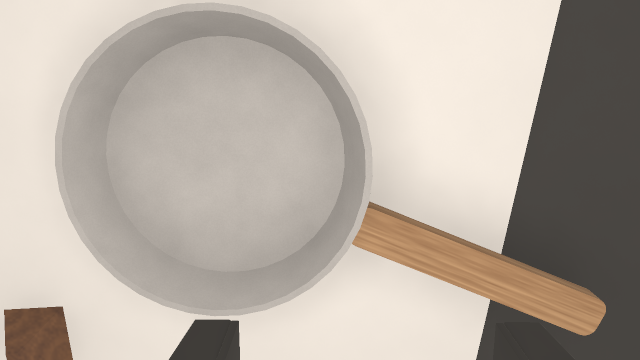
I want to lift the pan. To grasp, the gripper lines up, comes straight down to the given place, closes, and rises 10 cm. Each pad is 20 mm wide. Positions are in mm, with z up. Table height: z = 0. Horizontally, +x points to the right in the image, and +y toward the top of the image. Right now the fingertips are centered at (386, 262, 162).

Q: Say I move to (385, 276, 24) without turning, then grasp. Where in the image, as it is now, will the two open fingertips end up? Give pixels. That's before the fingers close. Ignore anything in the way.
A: (284, 181) and (408, 182)

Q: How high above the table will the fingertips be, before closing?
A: 24 mm

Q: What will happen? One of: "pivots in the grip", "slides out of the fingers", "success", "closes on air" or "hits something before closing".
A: pivots in the grip
